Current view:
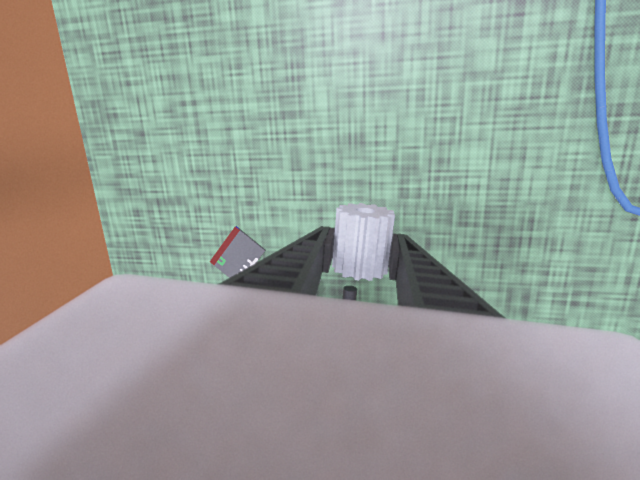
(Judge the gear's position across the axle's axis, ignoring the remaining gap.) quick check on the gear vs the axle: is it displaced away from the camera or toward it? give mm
toward the camera, 2 mm
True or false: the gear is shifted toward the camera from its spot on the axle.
True
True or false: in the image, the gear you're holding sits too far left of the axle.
False
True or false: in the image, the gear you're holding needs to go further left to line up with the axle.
True
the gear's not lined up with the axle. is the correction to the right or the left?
to the left
